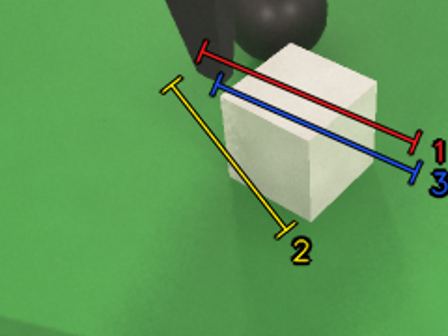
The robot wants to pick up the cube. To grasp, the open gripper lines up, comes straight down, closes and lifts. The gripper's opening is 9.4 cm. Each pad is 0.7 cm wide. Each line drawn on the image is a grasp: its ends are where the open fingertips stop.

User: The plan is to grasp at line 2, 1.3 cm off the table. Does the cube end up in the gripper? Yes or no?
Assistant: No
